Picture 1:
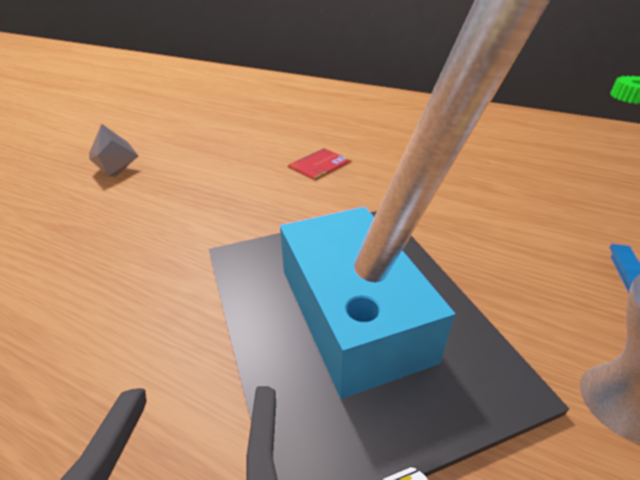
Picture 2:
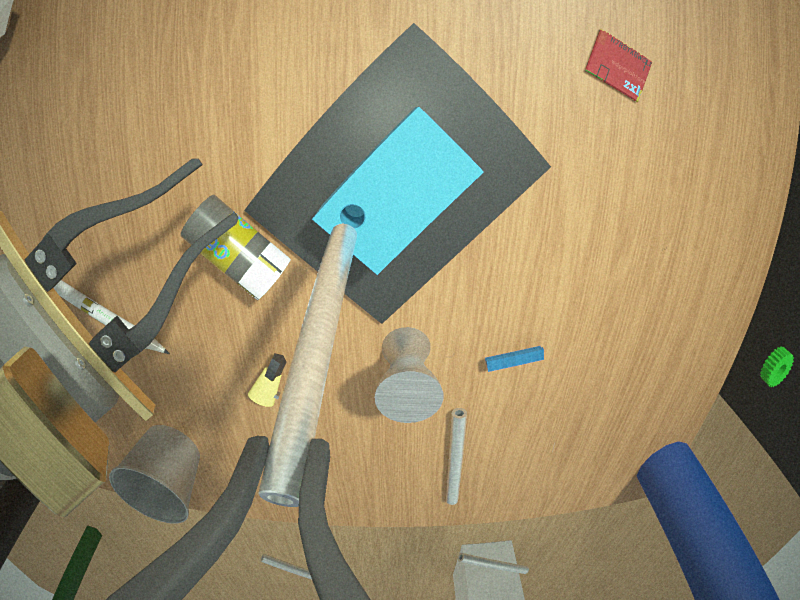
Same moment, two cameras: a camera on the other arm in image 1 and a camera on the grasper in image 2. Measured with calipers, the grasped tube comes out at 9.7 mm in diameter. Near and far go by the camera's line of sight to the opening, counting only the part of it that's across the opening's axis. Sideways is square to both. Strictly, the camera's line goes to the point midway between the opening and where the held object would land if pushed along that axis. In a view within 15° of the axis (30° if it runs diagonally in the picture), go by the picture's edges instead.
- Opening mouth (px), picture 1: [362, 308]
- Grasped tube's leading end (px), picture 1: [370, 267]
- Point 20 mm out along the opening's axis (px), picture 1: [367, 258]
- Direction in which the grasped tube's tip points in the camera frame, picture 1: [-0.22, 0.64, 0.74]
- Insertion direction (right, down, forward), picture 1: [0.01, 0.79, 0.62]
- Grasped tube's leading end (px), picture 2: [344, 234]
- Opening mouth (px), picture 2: [352, 217]
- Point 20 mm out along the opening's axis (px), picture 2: [347, 231]
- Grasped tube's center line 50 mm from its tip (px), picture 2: [316, 338]
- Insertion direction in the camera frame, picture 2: [-0.02, -0.45, 0.89]
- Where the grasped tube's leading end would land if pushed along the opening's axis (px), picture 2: [348, 221]
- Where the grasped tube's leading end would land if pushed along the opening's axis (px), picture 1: [366, 313]

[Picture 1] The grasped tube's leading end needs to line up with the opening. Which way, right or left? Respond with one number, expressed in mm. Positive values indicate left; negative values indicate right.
1.2

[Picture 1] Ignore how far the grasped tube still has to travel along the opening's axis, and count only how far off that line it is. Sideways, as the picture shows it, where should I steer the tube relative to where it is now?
Further left

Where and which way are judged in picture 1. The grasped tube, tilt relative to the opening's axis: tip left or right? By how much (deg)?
Left, 14°

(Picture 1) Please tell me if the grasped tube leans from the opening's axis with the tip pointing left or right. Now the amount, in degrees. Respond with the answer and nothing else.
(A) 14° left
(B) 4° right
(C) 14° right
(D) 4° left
A

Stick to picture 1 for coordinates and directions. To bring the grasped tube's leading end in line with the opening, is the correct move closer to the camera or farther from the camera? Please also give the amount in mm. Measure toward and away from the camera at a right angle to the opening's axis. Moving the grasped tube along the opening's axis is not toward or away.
Farther, 1.8 mm

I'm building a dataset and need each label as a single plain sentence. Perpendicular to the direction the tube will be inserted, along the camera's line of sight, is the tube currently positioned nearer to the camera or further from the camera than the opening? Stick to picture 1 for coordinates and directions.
It is positioned nearer to the camera.

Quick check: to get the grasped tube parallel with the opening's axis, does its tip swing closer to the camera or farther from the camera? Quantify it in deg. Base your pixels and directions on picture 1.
Closer, 9°

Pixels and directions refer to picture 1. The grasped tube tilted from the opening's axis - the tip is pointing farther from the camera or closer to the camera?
Farther
